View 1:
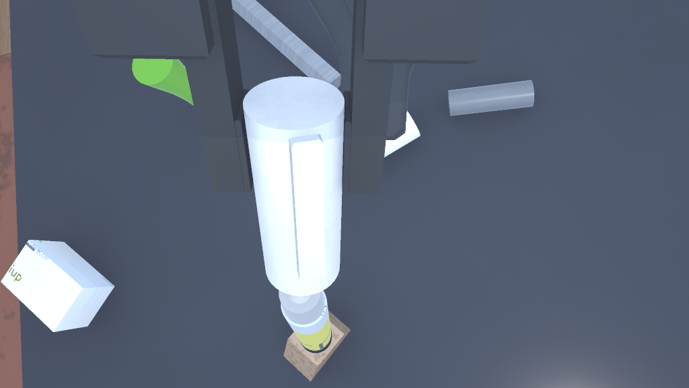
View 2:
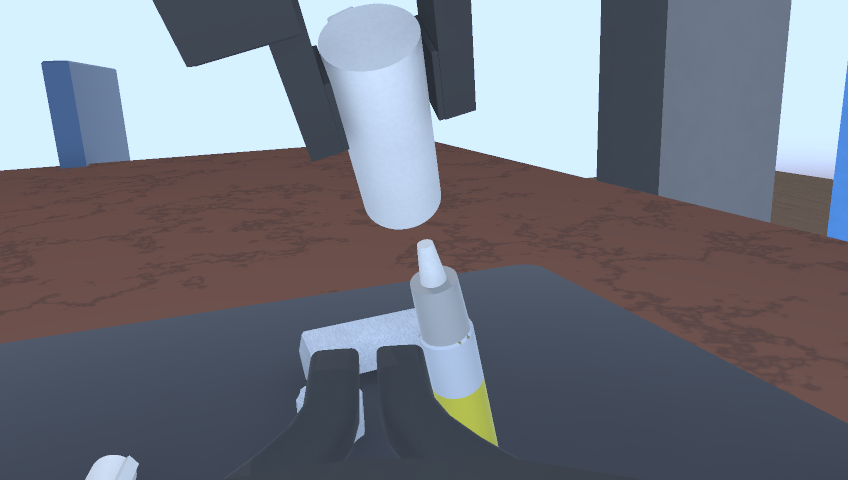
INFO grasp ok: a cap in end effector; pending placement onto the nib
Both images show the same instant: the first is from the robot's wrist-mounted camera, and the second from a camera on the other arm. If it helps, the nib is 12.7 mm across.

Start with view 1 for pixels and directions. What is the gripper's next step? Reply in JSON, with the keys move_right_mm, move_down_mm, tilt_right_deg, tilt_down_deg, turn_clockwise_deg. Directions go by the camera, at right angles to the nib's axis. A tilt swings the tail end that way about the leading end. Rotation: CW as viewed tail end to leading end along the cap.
{"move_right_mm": -2.5, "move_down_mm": 0.8, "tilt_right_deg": -1, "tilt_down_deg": 24, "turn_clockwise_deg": 0}
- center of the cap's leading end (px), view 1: (302, 266)
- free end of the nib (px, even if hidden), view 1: (296, 283)
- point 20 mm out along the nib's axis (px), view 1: (288, 261)
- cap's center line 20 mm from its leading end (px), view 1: (299, 201)
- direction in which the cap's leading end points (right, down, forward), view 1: [-0.03, 0.74, 0.67]
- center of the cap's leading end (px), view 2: (402, 198)
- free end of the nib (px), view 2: (424, 243)
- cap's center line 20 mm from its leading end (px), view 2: (389, 134)
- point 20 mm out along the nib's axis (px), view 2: (406, 166)
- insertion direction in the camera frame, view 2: [0.20, 0.83, 0.52]
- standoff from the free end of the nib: 13.3 mm
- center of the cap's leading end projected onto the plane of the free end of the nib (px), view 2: (415, 248)
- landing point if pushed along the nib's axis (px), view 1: (306, 279)
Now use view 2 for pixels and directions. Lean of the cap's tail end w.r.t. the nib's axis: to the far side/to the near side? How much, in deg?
near side, 24 degrees
